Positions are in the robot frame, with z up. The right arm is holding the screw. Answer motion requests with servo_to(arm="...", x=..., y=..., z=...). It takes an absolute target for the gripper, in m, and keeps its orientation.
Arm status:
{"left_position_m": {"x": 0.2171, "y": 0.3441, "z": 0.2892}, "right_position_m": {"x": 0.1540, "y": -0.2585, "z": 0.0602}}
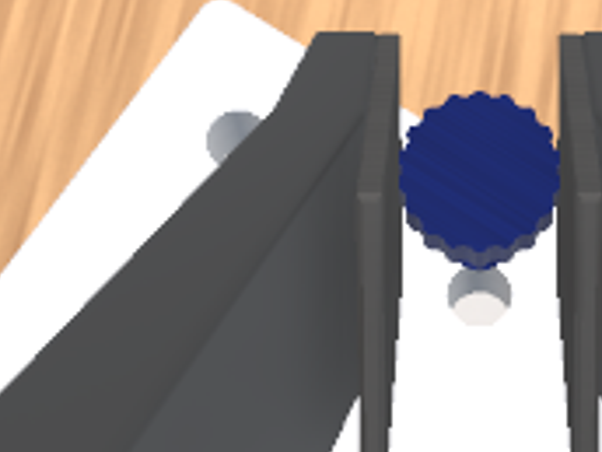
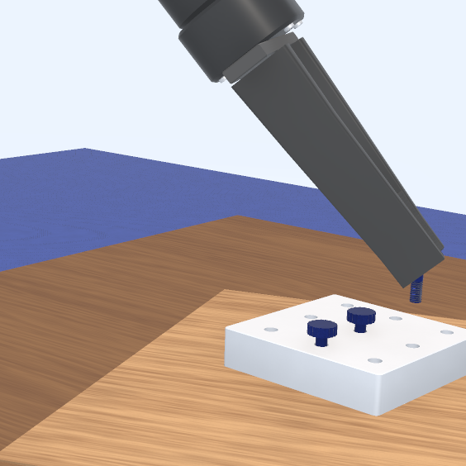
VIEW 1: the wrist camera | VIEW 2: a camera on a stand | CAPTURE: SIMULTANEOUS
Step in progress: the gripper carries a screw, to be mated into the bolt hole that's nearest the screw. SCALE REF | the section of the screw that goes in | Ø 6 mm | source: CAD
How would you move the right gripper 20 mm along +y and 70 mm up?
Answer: servo_to(arm="right", x=0.1540, y=-0.2385, z=0.1302)
